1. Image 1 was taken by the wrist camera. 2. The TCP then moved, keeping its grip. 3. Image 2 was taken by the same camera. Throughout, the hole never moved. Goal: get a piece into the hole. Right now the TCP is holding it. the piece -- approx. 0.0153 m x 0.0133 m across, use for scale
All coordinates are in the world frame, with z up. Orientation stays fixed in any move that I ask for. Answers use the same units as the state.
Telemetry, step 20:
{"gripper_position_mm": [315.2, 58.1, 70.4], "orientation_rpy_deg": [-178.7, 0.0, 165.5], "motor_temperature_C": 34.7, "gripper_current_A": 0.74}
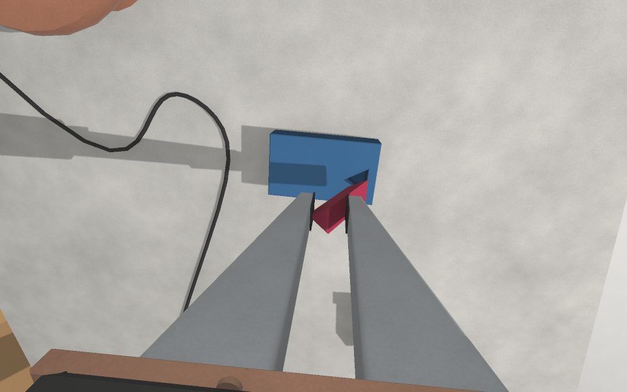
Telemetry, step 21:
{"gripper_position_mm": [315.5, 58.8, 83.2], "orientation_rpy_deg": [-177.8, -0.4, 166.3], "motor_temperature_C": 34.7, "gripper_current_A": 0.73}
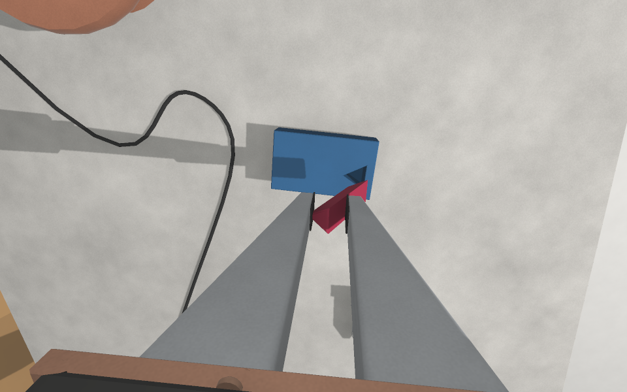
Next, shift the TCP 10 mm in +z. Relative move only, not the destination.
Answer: [0.0, 0.0, 10.0]

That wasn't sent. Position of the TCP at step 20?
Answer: [315.2, 58.1, 70.4]
